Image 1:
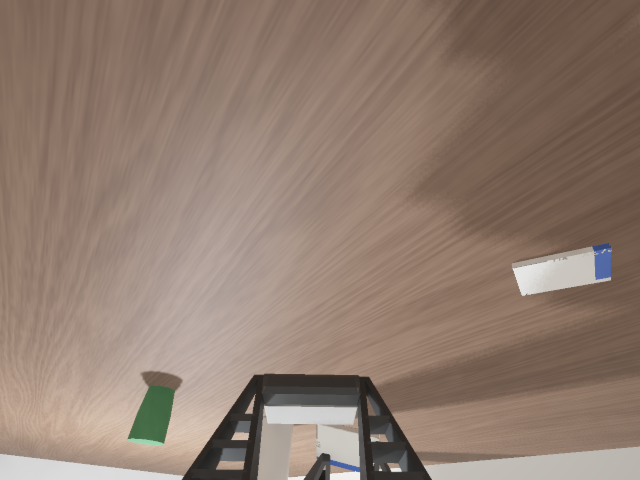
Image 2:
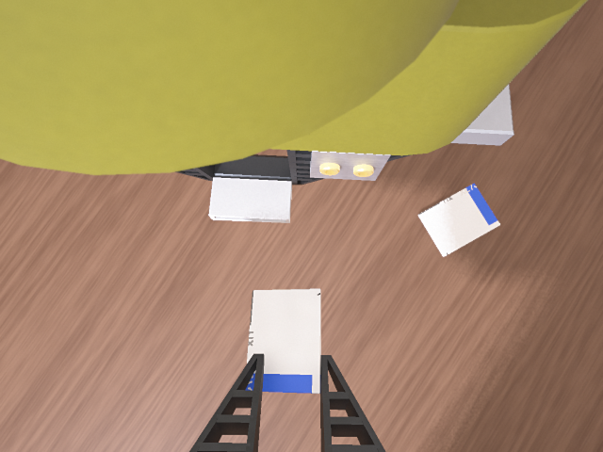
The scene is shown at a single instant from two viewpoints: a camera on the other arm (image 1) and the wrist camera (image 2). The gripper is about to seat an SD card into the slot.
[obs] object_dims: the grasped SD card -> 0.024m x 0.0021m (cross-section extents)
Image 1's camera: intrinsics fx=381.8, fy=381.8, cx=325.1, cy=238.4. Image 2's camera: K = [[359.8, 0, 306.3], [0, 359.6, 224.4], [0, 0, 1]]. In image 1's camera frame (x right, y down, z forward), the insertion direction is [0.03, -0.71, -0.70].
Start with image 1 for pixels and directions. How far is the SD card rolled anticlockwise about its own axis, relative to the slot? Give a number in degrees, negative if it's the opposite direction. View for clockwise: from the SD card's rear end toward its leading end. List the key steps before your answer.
Across its leading end, its midline runs from (317, 421) to (379, 436)
Matched to the slot, that would run from (316, 428) to (379, 428)
So it's rolled about 14° anticlockwise
So: 14
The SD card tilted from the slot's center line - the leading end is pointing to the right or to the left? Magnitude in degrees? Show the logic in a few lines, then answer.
Leading end at (347, 428)
30 mm back along its center line: (344, 464)
If it were straight, that would be at (342, 453)
The difference has a component of 2.4 px to the right
At about 2.34 px/mm, that's 2.4 / 2.34 = 1.0 mm
Its rear end leans asin(1.0 / 30) = 2° that way, so its leading end points to the left
So: 2° left
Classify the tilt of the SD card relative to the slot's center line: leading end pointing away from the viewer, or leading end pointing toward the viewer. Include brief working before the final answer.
Leading end at (347, 428)
30 mm back along its center line: (344, 464)
If it were straight, that would be at (342, 453)
The difference has a component of 10.1 px toward the viewer
At about 2.58 px/mm, that's 10.1 / 2.58 = 3.9 mm
Its rear end leans asin(3.9 / 30) = 7° that way, so its leading end points away from the viewer
So: away
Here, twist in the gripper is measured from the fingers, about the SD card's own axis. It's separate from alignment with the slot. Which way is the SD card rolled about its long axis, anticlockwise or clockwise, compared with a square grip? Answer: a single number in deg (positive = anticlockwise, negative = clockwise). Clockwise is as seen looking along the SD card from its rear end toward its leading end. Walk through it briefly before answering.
Across its leading end, its midline runs from (317, 421) to (379, 436)
Square in the fingers, that would run from (316, 428) to (379, 428)
So it's rolled about 14° anticlockwise
So: 14
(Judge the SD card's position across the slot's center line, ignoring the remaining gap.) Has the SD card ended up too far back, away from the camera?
Yes
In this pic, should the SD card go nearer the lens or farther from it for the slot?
Nearer
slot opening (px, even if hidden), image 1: (310, 414)
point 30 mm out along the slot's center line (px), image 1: (310, 445)
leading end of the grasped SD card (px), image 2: (286, 289)
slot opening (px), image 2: (250, 219)
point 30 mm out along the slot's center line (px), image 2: (242, 307)
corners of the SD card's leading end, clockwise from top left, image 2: (252, 290), (320, 288), (321, 289), (254, 291)
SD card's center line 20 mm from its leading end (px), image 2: (283, 351)
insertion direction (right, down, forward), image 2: [0.04, -0.97, 0.25]
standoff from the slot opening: 23.5 mm
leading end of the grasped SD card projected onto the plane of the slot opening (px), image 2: (290, 224)
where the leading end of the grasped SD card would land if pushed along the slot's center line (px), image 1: (352, 403)
